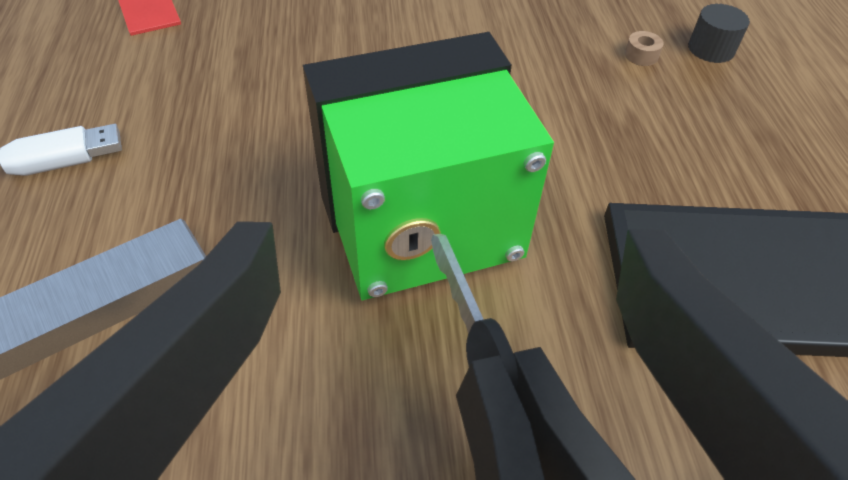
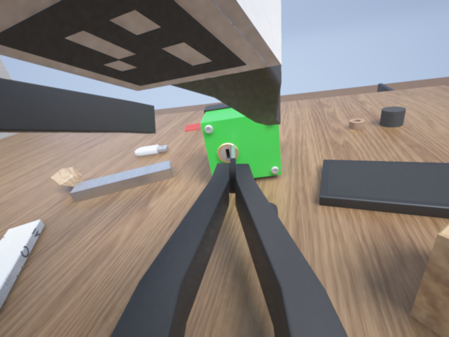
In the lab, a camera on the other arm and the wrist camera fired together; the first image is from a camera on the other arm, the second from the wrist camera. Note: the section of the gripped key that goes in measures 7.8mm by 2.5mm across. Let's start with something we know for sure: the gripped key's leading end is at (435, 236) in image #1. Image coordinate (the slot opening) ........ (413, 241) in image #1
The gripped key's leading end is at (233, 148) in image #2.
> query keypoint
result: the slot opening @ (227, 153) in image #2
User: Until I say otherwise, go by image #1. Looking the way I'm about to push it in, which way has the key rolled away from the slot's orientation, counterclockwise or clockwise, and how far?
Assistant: Clockwise, 9°.

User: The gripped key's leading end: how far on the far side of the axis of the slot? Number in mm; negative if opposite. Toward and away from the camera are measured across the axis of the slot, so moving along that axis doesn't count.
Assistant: -4.2

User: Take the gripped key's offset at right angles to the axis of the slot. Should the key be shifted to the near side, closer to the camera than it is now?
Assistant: No

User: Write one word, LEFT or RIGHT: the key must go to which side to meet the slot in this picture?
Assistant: LEFT

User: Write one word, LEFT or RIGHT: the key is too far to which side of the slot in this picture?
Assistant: RIGHT

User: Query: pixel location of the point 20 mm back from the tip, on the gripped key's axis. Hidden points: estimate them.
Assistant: (459, 291)

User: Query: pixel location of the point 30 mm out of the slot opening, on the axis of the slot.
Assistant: (446, 323)

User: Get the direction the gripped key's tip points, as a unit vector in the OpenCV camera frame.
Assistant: [-0.32, -0.75, 0.57]

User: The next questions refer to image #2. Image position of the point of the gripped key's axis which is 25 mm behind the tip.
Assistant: (233, 162)

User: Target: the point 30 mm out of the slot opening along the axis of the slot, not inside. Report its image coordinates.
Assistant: (226, 170)

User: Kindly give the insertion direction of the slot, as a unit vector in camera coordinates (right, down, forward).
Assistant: [0.04, -0.46, 0.88]

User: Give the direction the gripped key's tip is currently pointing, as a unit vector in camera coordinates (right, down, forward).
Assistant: [0.04, -0.47, 0.88]

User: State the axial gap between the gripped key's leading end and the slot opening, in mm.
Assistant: 4.5

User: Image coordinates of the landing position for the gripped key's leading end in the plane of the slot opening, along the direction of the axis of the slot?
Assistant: (233, 146)

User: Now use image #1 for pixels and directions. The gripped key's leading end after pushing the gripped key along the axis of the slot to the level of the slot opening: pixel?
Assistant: (430, 225)

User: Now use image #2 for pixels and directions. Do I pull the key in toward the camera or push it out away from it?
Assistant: Push it out away from the camera, 6.8 mm.

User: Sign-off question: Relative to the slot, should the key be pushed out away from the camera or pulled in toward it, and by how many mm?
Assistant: Out away from the camera, 6.8 mm
